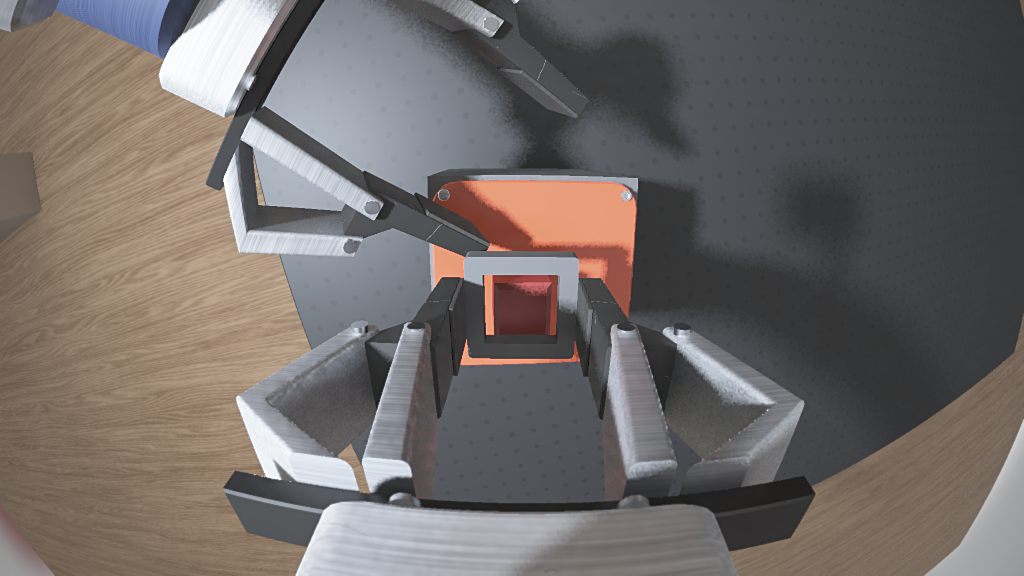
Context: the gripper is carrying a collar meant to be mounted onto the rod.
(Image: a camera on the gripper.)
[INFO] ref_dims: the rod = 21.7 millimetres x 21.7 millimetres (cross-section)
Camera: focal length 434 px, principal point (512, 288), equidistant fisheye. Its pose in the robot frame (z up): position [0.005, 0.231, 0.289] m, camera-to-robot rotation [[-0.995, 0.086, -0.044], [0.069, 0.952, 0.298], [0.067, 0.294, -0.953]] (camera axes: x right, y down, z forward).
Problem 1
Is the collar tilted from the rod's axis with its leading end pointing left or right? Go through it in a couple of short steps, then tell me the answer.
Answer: Leading end at (521, 302)
10 mm back along its center line: (521, 313)
If it were straight, that would be at (523, 312)
The difference has a component of 3.0 px left
At about 2.92 px/mm, that's 3.0 / 2.92 = 1.0 mm
Its tail end leans asin(1.0 / 10) = 6° that way, so its leading end points right
Answer: right

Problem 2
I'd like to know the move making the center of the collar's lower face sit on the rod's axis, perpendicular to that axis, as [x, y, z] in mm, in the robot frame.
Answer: [-0.6, 4.9, 0.0]

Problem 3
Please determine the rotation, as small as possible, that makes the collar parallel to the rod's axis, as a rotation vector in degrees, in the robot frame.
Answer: [3, -5, 0]

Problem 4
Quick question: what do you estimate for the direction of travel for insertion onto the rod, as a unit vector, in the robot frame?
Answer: [0.00, 0.00, -1.00]

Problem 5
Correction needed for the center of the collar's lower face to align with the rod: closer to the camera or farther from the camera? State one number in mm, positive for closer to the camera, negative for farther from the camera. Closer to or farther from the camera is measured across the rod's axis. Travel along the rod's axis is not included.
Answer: -4.9

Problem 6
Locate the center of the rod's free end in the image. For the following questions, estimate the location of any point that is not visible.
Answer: (522, 312)

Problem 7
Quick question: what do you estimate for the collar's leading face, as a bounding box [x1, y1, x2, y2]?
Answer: [465, 250, 576, 349]

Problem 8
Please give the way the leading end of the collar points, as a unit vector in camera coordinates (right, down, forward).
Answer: [0.02, -0.35, 0.94]

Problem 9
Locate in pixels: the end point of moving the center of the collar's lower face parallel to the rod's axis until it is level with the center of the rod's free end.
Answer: (520, 299)
